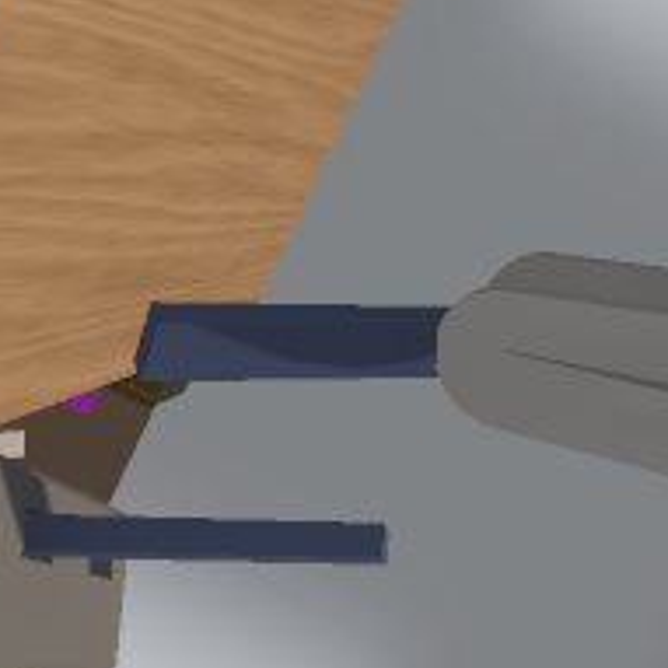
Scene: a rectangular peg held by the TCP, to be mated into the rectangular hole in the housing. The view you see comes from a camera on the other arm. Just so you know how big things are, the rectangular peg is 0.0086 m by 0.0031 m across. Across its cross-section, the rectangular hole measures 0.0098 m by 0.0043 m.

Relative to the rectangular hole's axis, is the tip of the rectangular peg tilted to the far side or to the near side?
Near side
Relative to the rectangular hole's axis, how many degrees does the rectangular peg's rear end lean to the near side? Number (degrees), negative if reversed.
-28
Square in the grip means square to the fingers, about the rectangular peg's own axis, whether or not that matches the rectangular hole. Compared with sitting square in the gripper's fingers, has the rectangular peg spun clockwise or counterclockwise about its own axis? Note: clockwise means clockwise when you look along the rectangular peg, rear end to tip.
Counterclockwise
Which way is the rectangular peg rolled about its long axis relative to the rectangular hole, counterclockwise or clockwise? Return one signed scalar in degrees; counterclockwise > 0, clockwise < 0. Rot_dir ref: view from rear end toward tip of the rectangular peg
-32
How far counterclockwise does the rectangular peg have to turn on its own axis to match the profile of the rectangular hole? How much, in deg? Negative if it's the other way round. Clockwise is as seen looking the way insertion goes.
32
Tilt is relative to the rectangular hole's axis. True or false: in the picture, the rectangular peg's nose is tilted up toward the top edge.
False
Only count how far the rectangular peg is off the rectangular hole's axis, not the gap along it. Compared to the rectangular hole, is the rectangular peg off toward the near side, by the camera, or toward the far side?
Toward the near side, 4 mm.
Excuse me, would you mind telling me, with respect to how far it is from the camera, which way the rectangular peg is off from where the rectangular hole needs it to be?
Too near the camera
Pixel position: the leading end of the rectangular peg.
(145, 342)
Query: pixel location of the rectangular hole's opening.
(102, 556)
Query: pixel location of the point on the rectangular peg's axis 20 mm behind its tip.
(332, 342)
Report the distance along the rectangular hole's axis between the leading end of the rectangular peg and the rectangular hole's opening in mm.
4 mm
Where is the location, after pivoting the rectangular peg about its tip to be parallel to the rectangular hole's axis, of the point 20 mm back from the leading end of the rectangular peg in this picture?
(346, 351)
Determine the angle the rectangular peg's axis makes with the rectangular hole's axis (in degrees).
29
